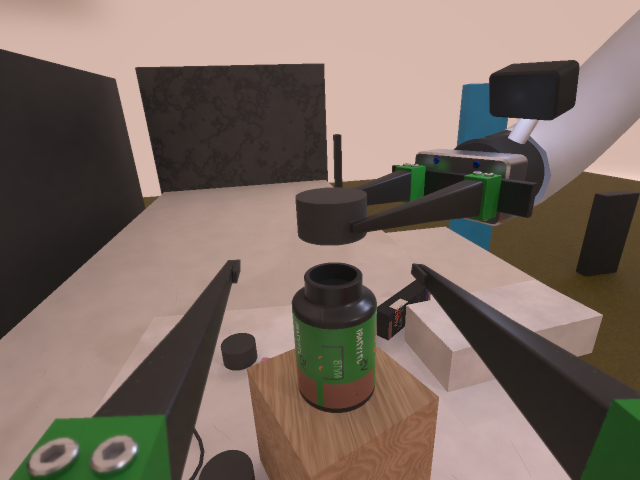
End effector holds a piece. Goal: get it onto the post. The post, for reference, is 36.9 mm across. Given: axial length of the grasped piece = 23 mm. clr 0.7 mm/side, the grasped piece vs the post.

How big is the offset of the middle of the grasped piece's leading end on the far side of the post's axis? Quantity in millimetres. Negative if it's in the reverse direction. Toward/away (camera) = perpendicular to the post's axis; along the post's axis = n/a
0.1
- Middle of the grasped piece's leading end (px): [332, 233]
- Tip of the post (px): [333, 274]
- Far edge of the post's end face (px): [332, 262]
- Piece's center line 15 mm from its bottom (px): [331, 209]
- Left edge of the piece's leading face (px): [298, 234]
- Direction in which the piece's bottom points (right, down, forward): [0.04, 0.93, 0.35]
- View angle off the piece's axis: 70°
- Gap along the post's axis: 27.3 mm
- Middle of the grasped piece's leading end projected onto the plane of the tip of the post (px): [333, 273]
